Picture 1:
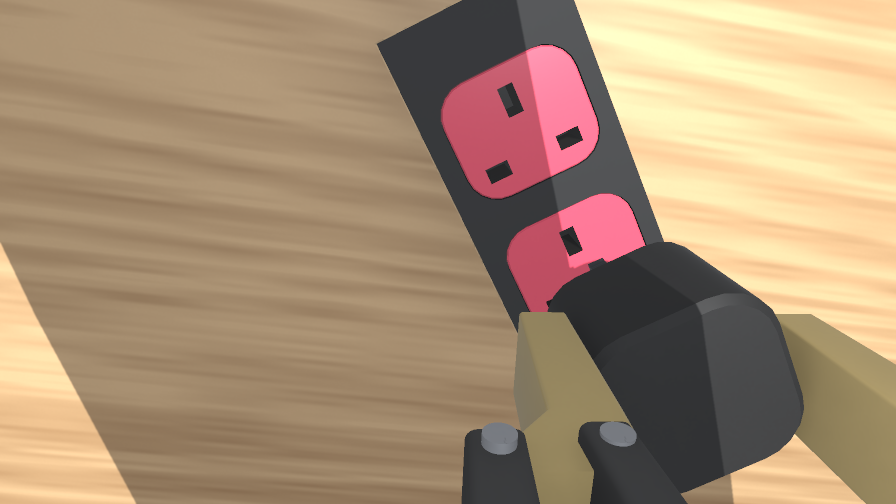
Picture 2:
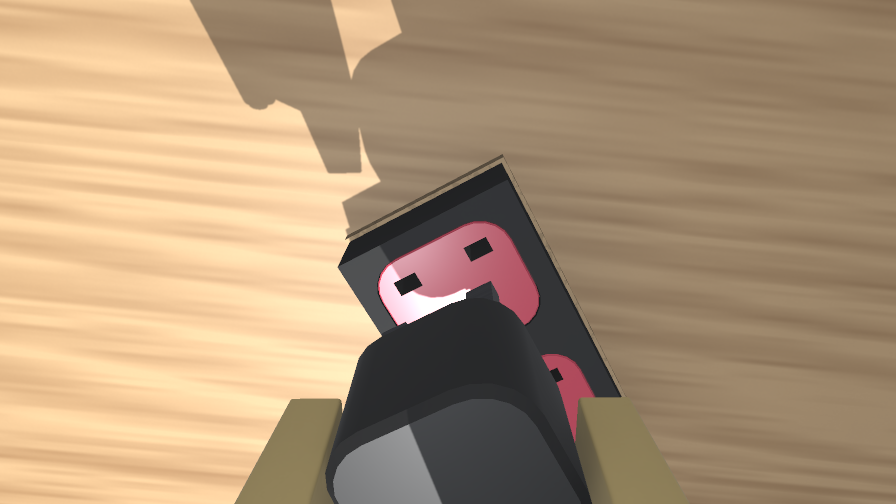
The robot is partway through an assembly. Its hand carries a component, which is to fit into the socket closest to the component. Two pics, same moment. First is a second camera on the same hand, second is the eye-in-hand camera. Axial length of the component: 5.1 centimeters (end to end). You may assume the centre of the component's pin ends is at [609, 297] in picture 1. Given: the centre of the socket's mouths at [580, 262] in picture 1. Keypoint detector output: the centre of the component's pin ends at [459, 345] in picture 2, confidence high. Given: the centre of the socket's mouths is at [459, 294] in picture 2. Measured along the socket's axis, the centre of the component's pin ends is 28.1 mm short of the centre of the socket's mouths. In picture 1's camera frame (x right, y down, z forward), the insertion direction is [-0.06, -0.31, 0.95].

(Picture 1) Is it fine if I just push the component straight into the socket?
Yes. It's lined up and straight, so guide it straight in.
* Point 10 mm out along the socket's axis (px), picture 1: [589, 273]
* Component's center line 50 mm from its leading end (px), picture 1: [697, 404]
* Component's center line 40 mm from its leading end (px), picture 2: [460, 460]
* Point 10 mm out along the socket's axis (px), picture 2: [459, 310]
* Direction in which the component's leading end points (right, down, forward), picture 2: [0.01, -0.35, 0.94]
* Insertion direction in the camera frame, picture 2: [0.01, -0.35, 0.94]
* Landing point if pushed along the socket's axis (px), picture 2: [458, 295]
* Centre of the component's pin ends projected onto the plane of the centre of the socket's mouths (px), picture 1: [580, 262]
